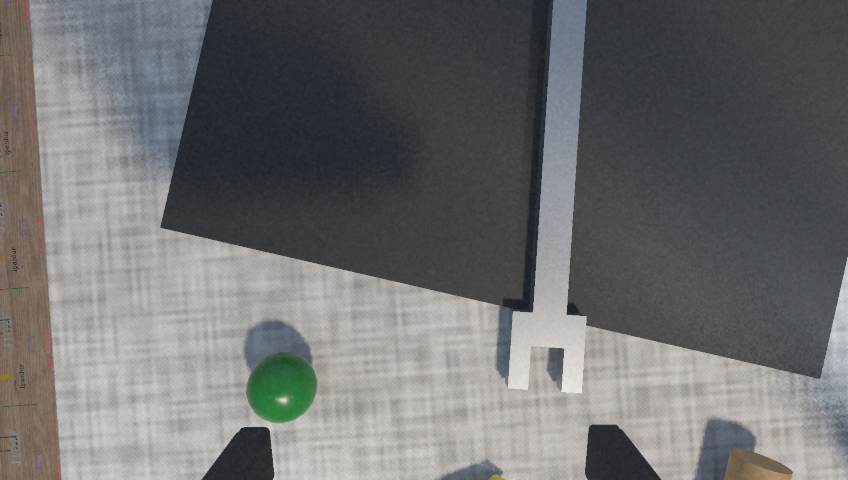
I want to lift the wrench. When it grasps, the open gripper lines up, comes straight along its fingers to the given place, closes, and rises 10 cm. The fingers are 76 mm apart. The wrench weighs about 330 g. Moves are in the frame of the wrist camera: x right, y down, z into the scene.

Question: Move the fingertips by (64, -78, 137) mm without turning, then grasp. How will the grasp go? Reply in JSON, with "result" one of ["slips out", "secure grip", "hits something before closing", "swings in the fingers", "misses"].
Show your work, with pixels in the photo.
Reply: Open fingertips: (475, 188) and (620, 187)
Their height above the table: 8 mm
Way in: clear.
The fingers overlap it by 4 mm from their tips.
Width at the pads: 17 mm
Once gripped, the pads press on it head-on.
Weight: about 330 g
Center of mass: (554, 209)
The pads can hold that.
Answer: {"result": "secure grip"}

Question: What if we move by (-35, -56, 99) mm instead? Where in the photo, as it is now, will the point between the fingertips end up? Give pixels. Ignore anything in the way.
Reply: (349, 230)

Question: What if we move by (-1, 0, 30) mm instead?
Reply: (426, 407)

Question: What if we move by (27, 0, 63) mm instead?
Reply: (498, 377)

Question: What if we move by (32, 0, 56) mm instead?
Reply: (516, 382)
